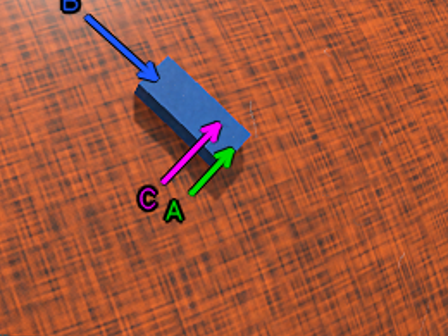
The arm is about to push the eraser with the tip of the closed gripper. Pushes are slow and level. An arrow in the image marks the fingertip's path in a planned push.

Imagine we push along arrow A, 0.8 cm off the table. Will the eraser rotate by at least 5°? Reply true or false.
true
